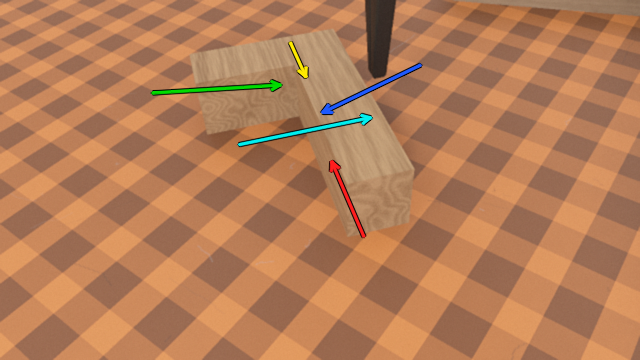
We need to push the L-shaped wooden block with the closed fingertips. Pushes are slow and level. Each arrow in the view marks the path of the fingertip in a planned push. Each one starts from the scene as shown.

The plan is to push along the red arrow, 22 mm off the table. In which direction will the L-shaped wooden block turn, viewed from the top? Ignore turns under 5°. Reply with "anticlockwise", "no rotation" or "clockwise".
no rotation

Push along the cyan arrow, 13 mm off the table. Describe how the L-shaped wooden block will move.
It slides, and turns counterclockwise by about 15° (seen from above).

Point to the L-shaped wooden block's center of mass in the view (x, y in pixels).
(309, 109)

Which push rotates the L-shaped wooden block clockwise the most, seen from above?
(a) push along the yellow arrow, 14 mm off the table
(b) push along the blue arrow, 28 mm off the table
(b)
